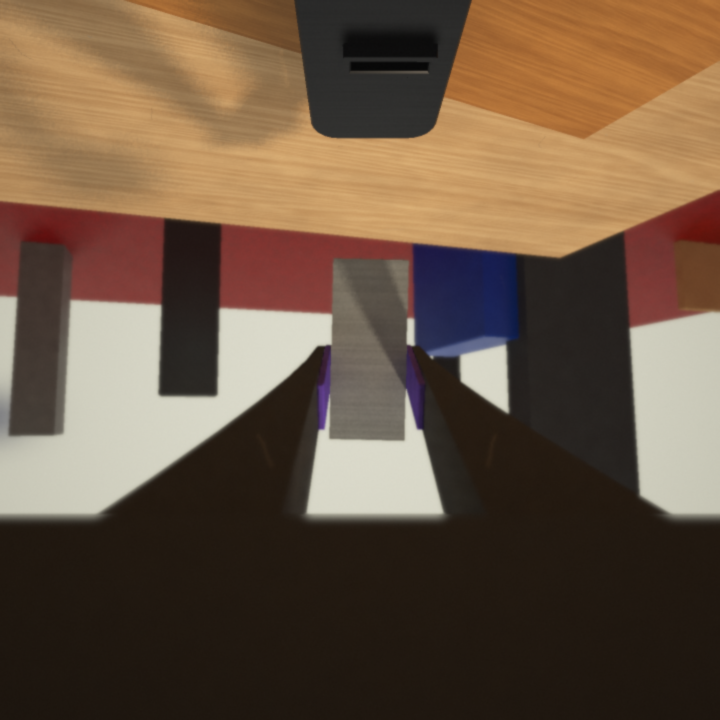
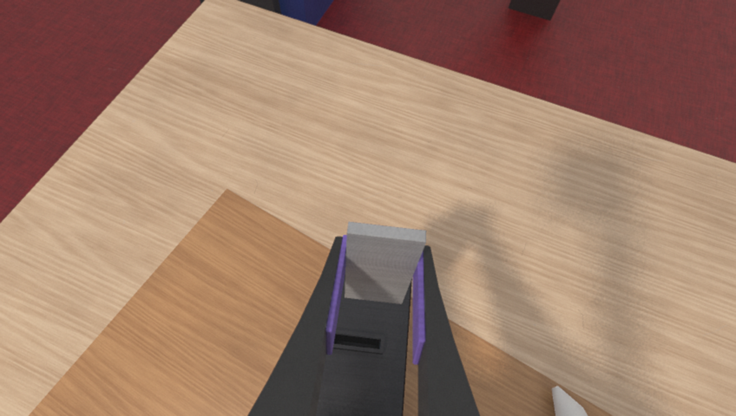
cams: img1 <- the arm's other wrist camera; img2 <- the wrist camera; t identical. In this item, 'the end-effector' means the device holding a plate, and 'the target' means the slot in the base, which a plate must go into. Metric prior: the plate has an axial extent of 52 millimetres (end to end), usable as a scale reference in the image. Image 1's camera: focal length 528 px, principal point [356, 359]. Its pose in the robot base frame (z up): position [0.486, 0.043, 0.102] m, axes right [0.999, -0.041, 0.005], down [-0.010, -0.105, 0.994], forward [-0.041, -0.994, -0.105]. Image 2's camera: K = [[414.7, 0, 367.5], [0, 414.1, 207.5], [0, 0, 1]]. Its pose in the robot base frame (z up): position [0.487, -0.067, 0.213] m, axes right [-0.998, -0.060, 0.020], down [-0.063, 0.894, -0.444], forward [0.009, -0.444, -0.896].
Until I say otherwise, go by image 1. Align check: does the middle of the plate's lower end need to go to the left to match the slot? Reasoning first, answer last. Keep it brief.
Tip at [370, 260], slot at [389, 67]
Gap along the axis ≈ 53.5 mm
Pushed straight in, it lands at [369, 87]
Its miss has a component of 20.4 px to the left
Scale that way ≈ 3.42 px/mm
Offset = 20.4 / 3.42 = 6.0 mm
So: no
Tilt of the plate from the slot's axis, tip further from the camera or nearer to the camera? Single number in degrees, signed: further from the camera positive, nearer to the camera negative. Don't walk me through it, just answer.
-5
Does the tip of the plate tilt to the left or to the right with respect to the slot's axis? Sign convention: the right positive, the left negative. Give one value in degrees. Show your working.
Tip at [370, 260]
50 mm back along its center line: [366, 432]
If it were straight, that would be at [372, 433]
The difference has a component of 5.9 px to the left
At about 3.5 px/mm, that's 5.9 / 3.5 = 1.7 mm
Its tail end leans asin(1.7 / 50) = 2° that way, so its tip points to the right
So: 2
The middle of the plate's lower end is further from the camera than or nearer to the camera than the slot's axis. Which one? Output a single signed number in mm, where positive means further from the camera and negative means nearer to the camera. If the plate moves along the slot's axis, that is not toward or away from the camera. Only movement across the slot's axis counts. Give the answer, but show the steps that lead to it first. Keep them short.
Tip at [370, 260], slot at [389, 67]
Gap along the axis ≈ 53.5 mm
Pushed straight in, it lands at [369, 87]
Its miss has a component of 18.9 px further from the camera
Scale that way ≈ 2.17 px/mm
Offset = 18.9 / 2.17 = 8.7 mm
So: 8.7
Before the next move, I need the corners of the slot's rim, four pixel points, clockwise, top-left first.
[350, 62], [429, 62], [427, 72], [350, 72]
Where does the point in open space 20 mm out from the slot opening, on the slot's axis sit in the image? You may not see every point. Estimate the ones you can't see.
[390, 134]
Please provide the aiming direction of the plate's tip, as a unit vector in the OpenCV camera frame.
[0.02, -1.00, 0.01]
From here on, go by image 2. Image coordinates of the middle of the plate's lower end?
[373, 296]
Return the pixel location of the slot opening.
[356, 341]
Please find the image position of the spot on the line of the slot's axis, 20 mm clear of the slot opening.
[356, 334]
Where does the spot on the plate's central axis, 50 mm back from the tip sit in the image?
[386, 235]
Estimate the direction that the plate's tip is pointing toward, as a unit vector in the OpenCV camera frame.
[-0.06, 0.52, 0.85]
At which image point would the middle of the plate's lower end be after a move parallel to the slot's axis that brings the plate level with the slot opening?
[370, 323]
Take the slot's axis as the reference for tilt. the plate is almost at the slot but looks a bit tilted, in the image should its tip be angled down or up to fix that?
its tip should be angled up.
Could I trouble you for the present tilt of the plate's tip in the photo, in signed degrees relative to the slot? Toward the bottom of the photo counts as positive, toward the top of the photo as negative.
+5°
